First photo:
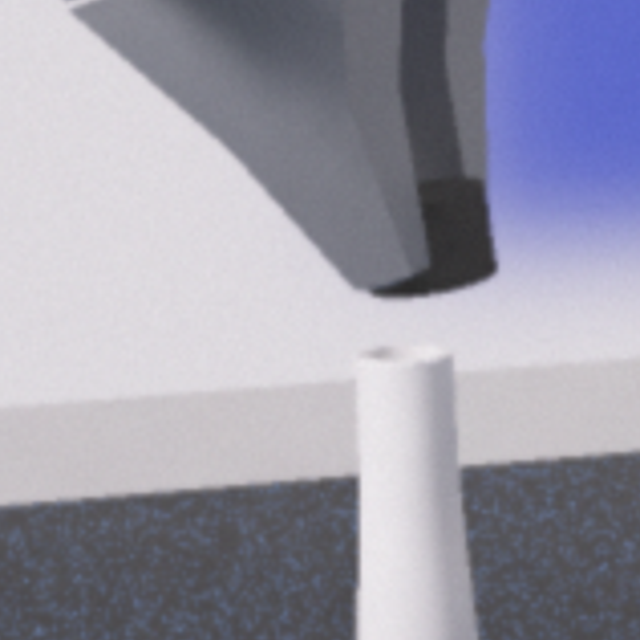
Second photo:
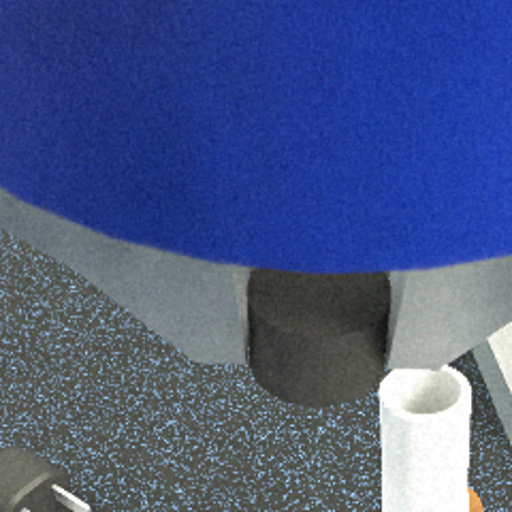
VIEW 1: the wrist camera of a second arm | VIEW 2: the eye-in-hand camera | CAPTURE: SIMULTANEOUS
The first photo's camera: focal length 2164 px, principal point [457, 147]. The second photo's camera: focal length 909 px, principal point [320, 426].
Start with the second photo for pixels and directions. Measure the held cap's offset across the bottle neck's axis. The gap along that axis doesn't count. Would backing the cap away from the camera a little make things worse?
No
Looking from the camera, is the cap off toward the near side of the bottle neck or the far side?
Near side
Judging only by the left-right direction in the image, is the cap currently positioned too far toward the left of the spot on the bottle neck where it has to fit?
Yes
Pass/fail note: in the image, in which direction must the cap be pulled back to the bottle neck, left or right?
Right
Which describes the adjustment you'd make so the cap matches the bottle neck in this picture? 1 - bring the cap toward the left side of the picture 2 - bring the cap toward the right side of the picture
2
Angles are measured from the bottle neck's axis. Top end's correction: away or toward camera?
away
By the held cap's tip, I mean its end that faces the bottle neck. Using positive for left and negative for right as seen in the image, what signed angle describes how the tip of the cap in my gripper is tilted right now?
6°
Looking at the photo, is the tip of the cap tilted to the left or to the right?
To the left.
